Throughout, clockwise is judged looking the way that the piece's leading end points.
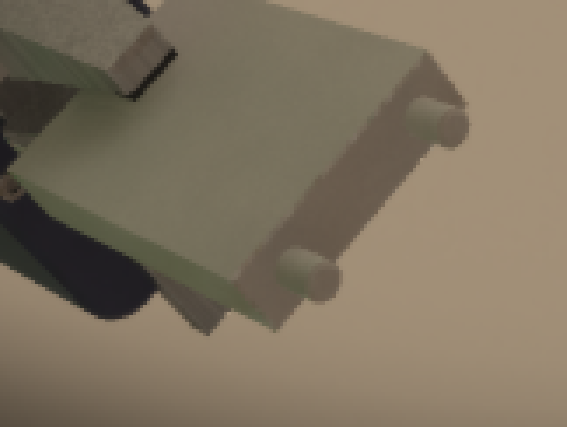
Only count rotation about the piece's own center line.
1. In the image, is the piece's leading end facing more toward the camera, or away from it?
Toward
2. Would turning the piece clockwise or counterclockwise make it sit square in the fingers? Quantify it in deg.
0 degrees
